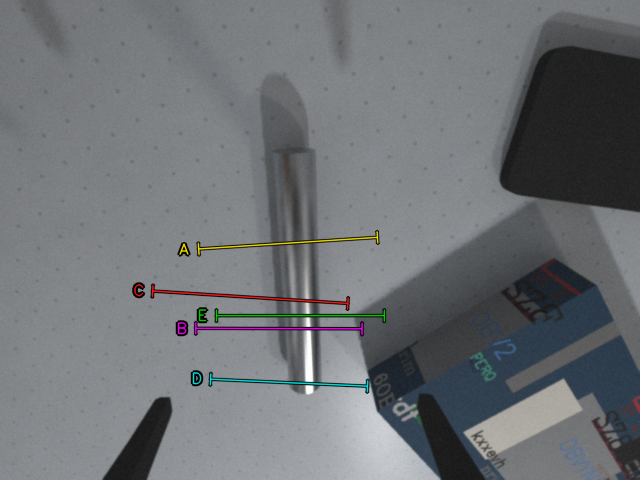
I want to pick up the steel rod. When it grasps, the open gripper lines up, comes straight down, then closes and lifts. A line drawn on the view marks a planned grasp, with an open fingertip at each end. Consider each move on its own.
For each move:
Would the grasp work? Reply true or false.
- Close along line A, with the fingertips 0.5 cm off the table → true
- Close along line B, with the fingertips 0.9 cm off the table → true
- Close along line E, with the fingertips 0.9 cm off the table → true
